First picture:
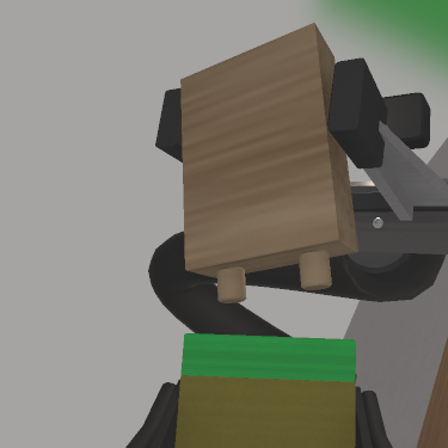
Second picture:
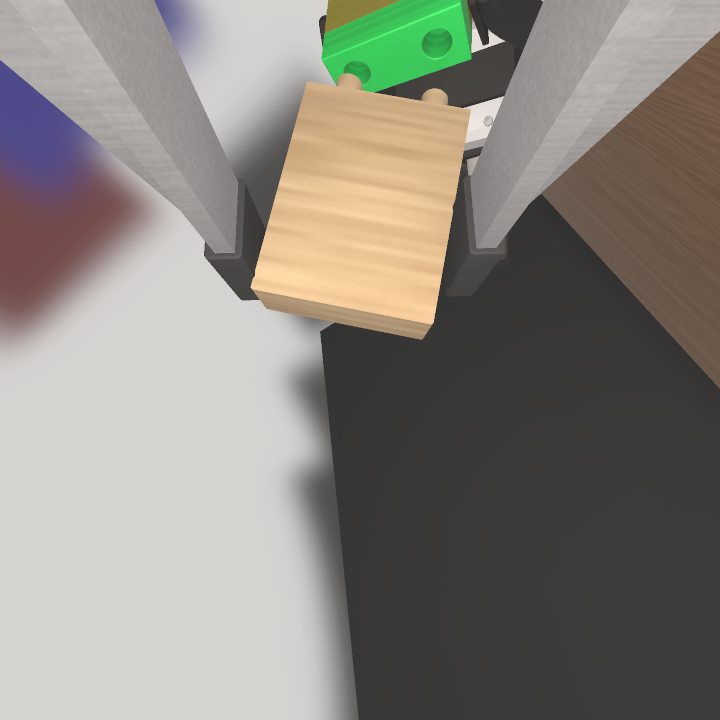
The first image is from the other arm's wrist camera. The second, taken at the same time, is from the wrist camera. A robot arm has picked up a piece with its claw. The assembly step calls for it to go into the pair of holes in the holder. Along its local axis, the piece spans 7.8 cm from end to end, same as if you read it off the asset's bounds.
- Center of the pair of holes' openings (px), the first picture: [271, 337]
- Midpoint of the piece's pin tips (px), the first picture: [272, 294]
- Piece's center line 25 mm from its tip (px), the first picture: [266, 214]
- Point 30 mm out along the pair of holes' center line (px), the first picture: [275, 236]
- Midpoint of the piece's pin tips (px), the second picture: [392, 91]
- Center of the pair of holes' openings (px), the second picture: [395, 60]
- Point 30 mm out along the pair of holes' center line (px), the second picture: [389, 138]
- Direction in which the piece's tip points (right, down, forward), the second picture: [0.20, -0.96, 0.19]
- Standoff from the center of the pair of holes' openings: 12.2 mm
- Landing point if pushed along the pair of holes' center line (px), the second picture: [394, 60]
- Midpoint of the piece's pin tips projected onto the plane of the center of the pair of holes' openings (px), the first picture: [270, 336]

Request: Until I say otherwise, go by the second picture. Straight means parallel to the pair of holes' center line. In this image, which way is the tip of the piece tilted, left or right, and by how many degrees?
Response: Right, 7 degrees

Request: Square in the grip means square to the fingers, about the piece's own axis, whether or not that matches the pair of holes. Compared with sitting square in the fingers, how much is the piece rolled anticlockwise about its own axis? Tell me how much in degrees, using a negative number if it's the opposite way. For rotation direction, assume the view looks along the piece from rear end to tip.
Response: 0

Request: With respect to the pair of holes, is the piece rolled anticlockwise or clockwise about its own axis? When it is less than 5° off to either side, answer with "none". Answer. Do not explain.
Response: Clockwise

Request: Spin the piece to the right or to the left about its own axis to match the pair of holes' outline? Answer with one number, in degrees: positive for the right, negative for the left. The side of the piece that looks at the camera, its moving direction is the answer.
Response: -25

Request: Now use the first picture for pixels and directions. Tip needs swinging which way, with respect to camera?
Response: Away from the camera.
